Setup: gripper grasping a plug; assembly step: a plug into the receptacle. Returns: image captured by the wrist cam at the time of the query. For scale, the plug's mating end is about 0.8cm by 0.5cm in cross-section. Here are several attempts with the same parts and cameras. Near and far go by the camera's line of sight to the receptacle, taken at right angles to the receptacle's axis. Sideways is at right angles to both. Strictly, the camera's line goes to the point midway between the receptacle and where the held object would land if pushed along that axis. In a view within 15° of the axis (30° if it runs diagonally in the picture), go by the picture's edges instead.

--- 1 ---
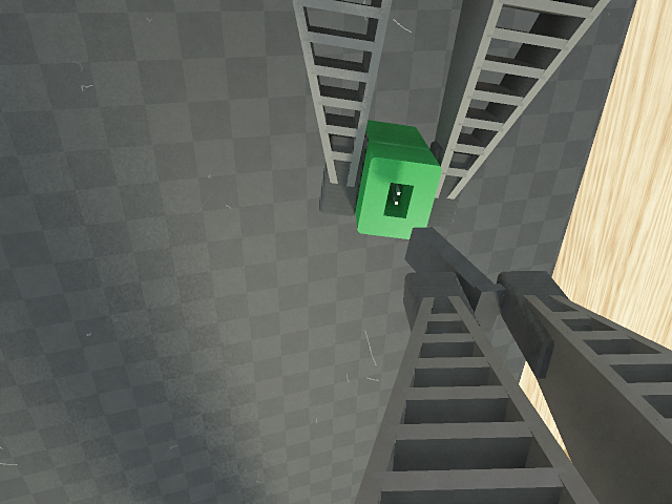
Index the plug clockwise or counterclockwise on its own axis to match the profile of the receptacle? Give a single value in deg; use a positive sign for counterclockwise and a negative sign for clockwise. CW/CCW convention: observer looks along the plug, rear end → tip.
0

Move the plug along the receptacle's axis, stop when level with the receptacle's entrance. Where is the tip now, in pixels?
(408,218)

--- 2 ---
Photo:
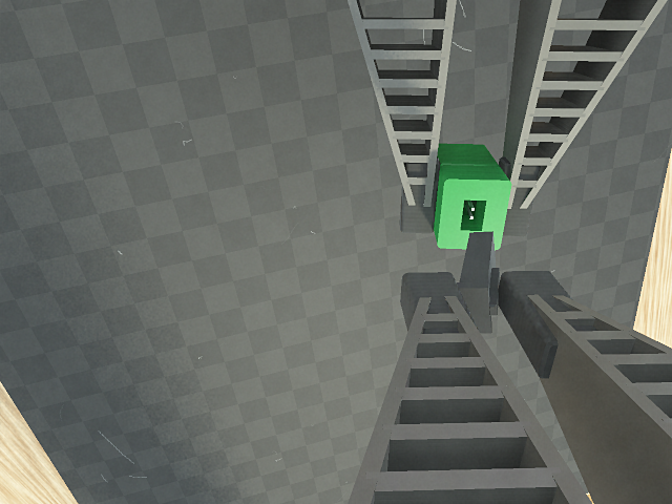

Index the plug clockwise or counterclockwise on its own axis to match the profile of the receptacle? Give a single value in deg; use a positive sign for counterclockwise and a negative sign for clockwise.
-12

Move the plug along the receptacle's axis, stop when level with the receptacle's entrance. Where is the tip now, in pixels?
(467,211)

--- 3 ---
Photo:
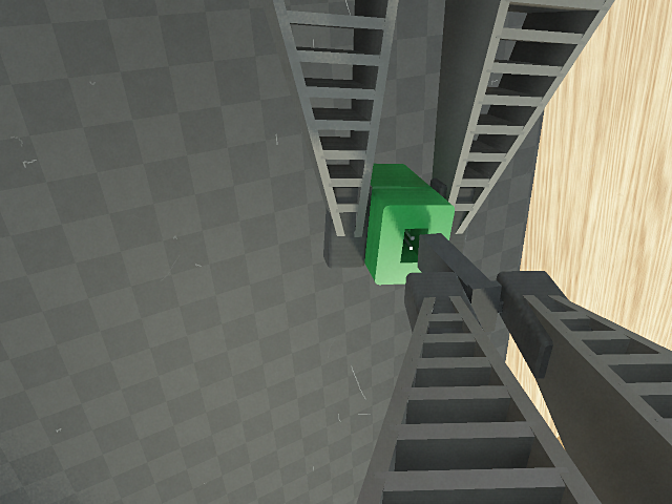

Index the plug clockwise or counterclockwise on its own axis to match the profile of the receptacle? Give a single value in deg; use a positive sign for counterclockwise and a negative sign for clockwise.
-4

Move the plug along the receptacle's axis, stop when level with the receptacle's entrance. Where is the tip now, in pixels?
(424,244)

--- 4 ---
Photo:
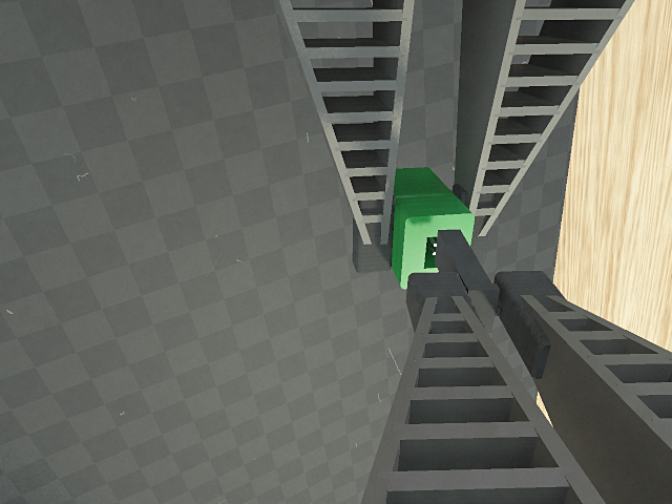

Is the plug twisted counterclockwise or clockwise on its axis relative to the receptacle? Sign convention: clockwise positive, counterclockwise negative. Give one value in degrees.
0

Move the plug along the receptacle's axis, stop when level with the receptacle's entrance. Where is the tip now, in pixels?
(437,232)

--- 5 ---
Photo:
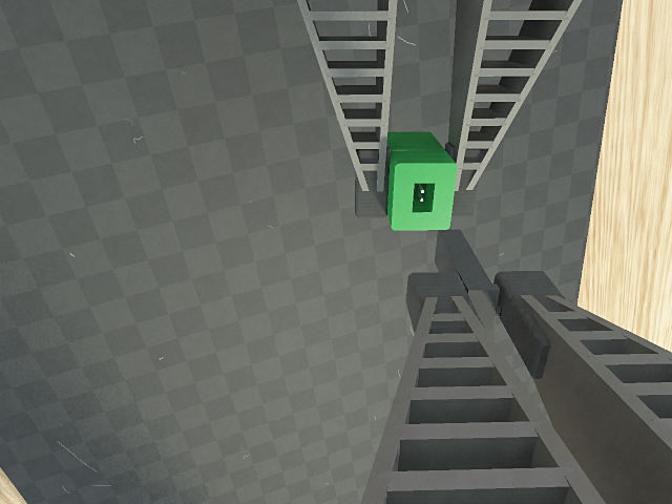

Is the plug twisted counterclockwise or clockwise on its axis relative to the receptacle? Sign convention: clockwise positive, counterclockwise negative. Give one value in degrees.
0

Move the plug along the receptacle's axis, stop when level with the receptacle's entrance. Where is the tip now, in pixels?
(423,197)

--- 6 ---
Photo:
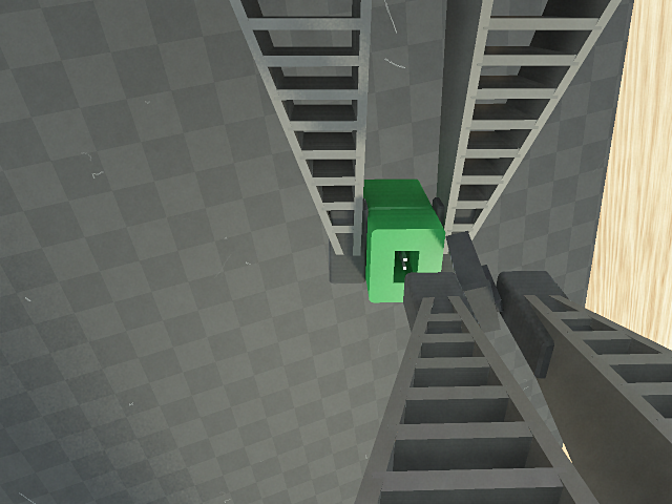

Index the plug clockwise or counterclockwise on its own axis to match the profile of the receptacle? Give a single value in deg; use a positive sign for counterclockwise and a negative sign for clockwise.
-18

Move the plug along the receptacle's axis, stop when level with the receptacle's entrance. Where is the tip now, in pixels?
(457,244)

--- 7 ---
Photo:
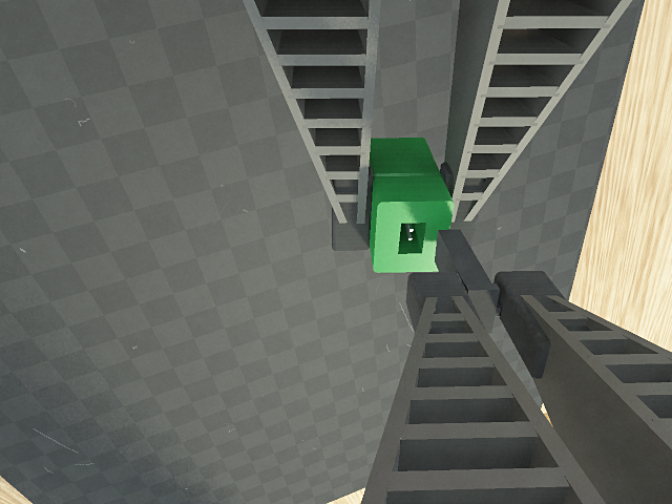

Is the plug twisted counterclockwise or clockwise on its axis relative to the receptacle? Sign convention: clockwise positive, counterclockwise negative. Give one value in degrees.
0

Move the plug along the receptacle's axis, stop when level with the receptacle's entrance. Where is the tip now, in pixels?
(444,238)

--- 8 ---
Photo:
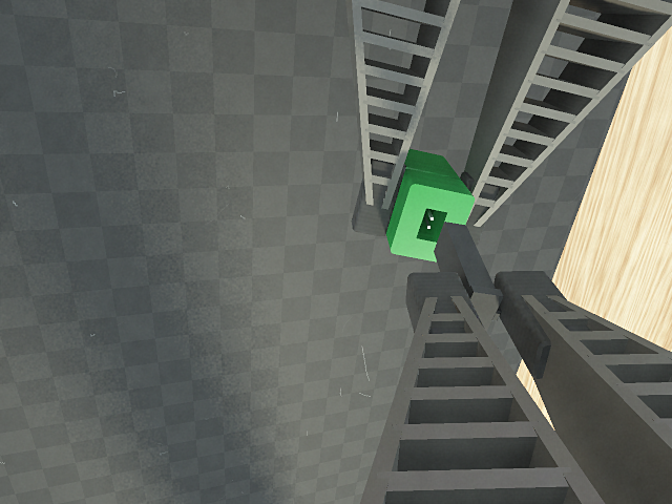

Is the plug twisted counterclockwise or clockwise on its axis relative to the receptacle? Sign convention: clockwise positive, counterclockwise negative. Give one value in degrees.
-2

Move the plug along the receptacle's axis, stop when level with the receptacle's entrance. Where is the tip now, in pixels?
(435,210)
